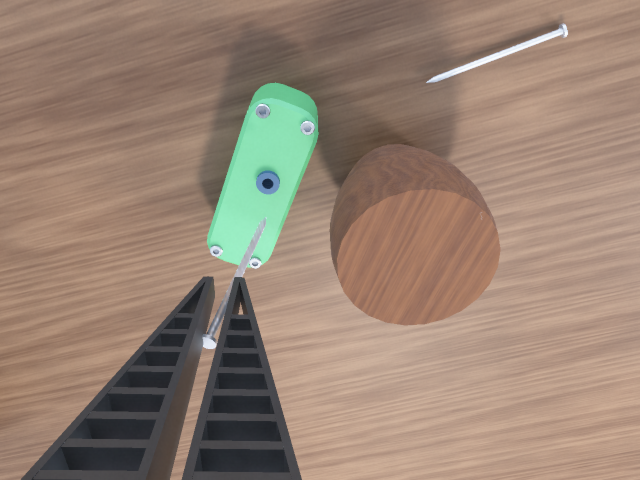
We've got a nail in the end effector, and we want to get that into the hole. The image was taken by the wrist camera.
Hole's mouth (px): (267, 183)
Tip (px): (265, 217)
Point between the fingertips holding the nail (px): (224, 286)
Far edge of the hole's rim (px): (266, 188)
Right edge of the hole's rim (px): (273, 184)
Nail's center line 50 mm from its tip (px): (213, 328)
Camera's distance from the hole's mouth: 19.4 cm
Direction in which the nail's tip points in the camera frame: [0.21, -0.66, 0.72]
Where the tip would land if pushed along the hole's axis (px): (270, 188)
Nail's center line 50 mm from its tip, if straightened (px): (250, 306)
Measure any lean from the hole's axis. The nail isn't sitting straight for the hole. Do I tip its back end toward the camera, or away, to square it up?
Toward
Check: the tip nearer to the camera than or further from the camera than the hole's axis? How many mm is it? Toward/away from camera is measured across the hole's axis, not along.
Further, 1.6 mm
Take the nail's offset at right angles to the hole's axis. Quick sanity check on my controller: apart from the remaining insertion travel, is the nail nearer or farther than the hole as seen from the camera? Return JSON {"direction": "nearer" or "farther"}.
{"direction": "farther"}
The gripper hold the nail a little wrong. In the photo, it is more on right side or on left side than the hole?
Right side
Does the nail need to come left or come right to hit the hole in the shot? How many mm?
Left, 1.4 mm
